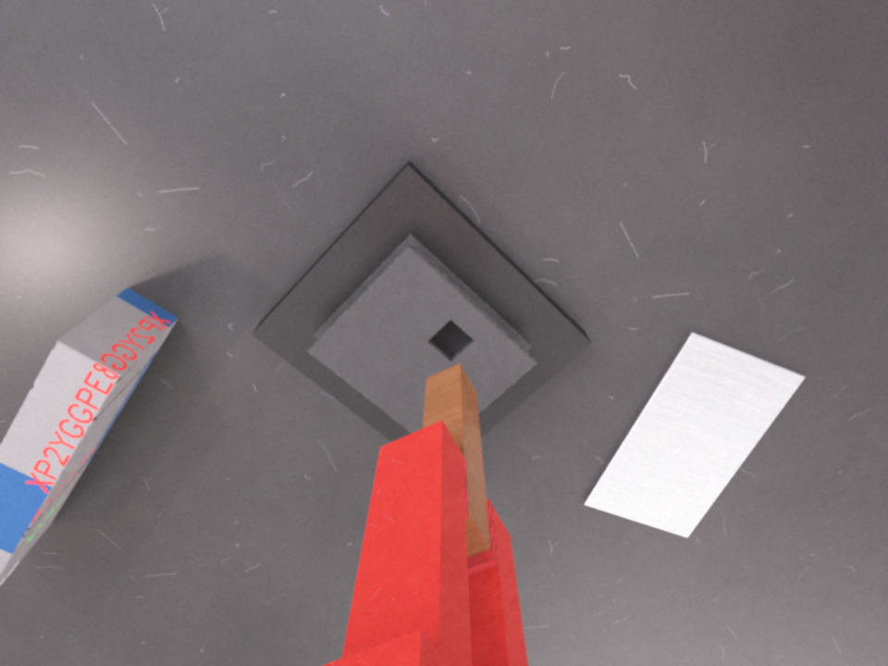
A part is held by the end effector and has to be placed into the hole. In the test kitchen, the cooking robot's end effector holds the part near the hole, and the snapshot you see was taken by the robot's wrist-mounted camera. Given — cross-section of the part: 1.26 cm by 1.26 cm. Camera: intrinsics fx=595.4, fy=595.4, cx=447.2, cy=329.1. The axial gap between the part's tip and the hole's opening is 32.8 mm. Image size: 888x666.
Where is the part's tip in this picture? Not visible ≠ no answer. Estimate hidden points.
(451, 385)
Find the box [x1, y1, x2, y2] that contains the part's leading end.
[426, 362, 476, 407]
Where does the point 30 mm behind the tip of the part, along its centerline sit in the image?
(452, 435)
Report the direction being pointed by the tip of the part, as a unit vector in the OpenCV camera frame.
[0.00, -0.39, 0.92]
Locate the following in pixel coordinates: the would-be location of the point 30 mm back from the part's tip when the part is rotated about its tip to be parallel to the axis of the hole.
(455, 437)
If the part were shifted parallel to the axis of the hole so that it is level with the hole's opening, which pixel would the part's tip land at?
(448, 343)
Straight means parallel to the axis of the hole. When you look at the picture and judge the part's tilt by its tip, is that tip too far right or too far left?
The tip is too far right.
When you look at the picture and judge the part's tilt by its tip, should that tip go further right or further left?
The tip should go further left.
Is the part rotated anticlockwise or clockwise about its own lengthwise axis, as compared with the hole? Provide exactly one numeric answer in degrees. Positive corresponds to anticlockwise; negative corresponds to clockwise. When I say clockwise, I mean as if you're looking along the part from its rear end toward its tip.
-19
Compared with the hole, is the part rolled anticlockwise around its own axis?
No
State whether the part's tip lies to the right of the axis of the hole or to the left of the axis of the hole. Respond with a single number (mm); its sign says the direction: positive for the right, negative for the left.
-1
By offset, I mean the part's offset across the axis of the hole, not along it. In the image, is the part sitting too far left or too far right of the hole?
Left
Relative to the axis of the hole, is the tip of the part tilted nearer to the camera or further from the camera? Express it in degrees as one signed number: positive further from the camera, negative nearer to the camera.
+2
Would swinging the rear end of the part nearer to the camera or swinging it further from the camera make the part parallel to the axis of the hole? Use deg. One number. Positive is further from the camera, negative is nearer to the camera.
+2
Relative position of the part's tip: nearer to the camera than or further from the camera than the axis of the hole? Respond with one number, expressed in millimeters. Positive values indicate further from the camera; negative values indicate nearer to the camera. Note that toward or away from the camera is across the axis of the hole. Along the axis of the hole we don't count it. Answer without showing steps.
+1
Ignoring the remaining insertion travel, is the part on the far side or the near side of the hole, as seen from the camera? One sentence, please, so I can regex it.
It is on the far side.
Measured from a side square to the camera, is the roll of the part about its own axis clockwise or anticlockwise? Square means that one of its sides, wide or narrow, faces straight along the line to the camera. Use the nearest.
Anticlockwise
